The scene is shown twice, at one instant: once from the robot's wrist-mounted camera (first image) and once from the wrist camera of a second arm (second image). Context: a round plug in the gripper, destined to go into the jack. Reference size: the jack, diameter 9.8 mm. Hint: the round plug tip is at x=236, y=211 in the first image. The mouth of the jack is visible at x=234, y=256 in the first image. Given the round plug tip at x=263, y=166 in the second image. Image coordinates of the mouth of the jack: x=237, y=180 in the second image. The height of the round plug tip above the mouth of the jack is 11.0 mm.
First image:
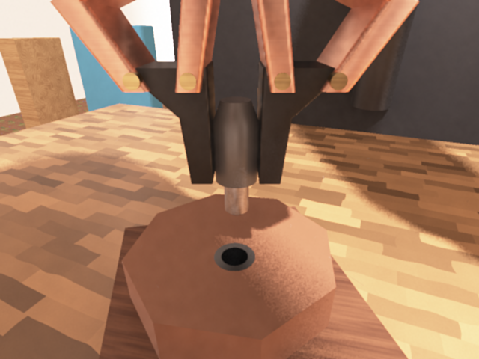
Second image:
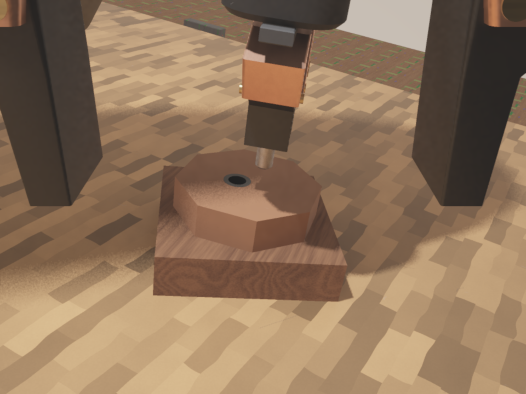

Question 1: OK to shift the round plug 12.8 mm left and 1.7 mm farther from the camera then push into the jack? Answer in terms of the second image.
Yes. It's already straight, so go ahead.
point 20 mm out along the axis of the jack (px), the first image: x=234, y=209
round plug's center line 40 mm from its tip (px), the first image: x=235, y=106
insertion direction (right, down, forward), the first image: [0.00, 0.89, 0.45]
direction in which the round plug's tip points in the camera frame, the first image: [0.00, 0.89, 0.45]
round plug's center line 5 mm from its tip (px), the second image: x=264, y=158
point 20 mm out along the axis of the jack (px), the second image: x=241, y=146
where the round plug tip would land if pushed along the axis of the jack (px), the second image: x=260, y=185
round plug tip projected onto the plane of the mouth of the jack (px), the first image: x=236, y=234

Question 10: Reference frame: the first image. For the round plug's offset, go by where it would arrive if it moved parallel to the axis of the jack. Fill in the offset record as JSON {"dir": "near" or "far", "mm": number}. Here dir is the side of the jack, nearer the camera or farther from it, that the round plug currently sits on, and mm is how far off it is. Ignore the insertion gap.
{"dir": "far", "mm": 12.9}

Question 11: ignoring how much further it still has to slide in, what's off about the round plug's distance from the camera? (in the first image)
it's too far

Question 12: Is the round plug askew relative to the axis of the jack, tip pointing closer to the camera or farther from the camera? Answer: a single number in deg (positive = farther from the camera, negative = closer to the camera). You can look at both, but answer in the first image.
0
